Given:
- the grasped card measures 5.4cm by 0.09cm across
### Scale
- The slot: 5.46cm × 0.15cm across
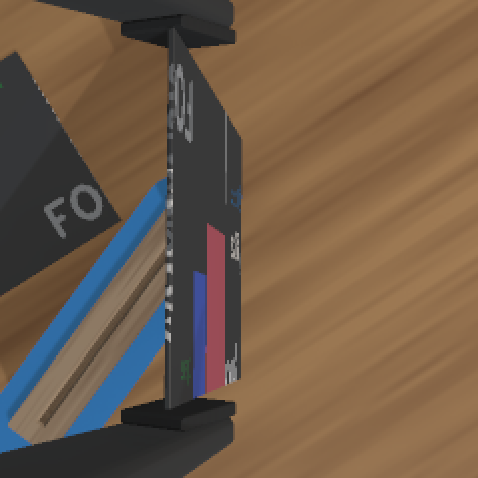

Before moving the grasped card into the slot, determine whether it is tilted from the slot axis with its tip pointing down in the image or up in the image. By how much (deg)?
down, 4 deg
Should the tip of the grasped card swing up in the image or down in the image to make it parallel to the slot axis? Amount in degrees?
up, 4 deg
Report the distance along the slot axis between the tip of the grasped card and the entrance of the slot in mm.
Unclear when looking along the axis: probably 0 to 10 mm. A side view would help.
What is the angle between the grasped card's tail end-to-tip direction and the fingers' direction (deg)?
24 deg
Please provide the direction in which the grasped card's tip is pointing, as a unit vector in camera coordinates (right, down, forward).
[0.16, 0.10, 0.98]
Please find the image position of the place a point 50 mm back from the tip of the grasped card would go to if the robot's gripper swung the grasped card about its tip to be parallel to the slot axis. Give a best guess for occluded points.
[241, 257]
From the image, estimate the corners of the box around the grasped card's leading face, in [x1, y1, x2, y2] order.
[237, 144, 241, 371]
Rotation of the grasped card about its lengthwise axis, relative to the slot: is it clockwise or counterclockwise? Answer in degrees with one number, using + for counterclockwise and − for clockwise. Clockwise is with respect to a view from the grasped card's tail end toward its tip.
36
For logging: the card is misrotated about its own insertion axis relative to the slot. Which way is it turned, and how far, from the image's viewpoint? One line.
counterclockwise 36 degrees
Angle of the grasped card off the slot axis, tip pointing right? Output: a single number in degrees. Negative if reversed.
7
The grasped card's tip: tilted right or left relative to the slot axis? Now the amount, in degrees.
right, 7 deg
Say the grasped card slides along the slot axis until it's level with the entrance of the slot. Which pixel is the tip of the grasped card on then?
[239, 256]
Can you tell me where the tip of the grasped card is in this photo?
[239, 256]
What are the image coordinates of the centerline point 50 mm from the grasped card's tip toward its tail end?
[206, 237]
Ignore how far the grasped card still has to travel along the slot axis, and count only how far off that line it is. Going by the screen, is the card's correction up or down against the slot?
The correction is down on the screen.
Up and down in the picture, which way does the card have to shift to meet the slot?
Down
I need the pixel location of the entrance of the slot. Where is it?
[111, 325]
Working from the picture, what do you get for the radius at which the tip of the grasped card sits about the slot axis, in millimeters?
33.1 mm
